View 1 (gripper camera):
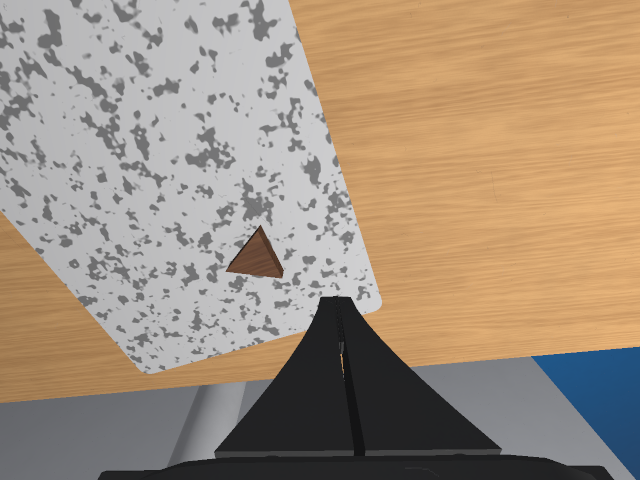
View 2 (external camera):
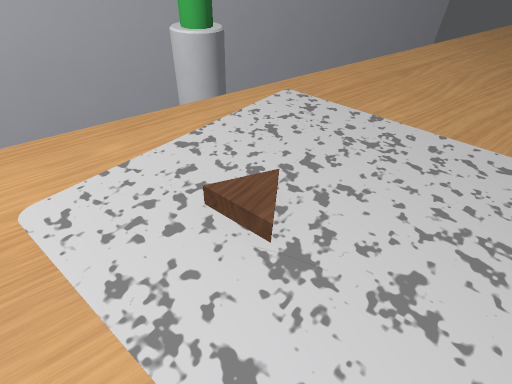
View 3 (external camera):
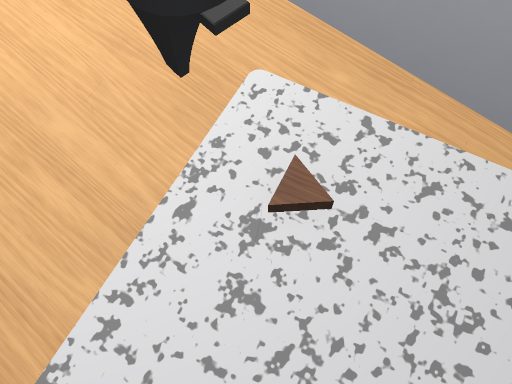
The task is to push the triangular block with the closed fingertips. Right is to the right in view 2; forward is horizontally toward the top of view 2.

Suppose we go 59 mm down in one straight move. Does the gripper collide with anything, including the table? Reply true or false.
false
